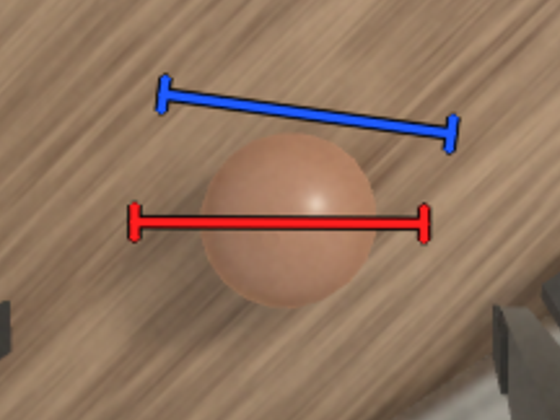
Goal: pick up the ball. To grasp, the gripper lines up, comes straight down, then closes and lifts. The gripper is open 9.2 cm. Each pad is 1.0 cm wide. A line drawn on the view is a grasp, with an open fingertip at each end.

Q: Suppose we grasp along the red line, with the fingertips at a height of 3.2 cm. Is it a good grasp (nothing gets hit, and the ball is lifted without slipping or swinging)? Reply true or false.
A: true
